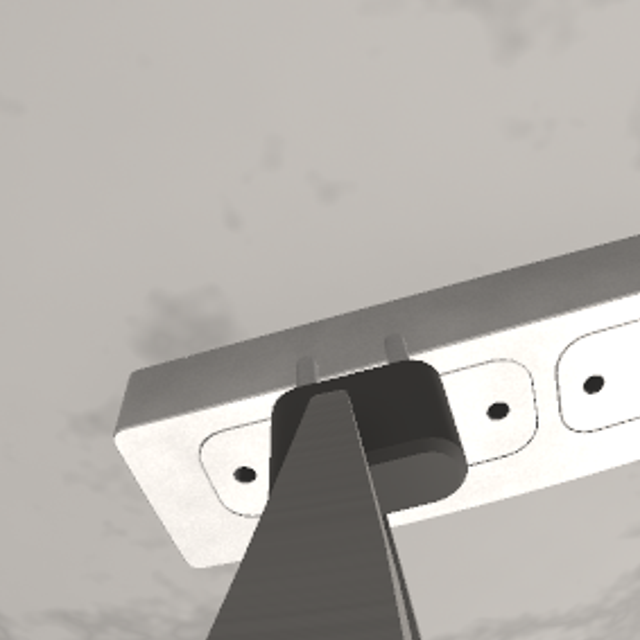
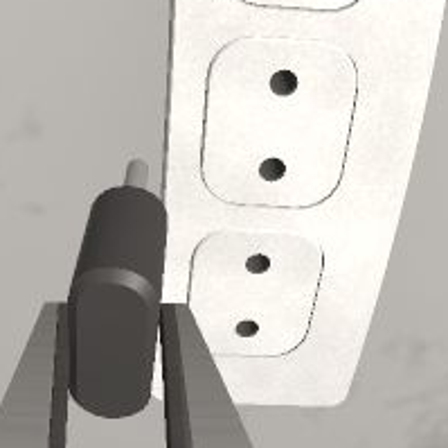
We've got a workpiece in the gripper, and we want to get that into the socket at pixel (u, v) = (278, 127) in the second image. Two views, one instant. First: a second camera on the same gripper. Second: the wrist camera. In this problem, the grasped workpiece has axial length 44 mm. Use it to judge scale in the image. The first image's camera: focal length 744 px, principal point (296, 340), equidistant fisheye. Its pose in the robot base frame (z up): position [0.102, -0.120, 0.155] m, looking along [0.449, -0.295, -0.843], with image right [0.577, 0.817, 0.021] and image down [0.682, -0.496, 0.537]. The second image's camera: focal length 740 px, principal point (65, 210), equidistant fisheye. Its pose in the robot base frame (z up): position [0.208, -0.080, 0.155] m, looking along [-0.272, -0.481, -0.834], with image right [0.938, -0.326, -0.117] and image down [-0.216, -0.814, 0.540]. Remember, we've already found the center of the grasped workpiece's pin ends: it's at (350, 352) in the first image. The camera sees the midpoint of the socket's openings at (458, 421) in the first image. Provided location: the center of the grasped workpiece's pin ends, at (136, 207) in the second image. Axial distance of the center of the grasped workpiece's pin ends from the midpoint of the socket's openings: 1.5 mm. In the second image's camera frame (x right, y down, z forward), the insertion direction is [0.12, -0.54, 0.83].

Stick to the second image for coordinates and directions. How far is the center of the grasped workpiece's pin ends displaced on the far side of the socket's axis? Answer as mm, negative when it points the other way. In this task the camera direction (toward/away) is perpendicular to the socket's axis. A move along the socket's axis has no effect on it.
15
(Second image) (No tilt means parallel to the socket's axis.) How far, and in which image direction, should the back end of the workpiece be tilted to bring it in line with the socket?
3° to the right
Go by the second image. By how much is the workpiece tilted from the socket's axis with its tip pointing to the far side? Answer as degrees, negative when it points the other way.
1
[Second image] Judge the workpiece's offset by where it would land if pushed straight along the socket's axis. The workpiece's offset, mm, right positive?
-30 mm
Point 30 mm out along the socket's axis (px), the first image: (486, 514)
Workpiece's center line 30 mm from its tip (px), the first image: (361, 439)
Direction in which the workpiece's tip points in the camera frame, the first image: [-0.01, -0.49, 0.87]
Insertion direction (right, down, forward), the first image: [-0.02, -0.54, 0.84]
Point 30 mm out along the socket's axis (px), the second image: (301, 210)
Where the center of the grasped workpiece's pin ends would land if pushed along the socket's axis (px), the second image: (136, 203)
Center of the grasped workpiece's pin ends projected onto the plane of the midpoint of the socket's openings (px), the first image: (349, 348)
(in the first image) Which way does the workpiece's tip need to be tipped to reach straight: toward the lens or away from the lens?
Toward the lens, by 3°.
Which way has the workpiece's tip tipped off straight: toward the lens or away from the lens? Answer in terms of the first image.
Away from the lens, by 3°.
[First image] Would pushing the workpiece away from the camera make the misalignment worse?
No
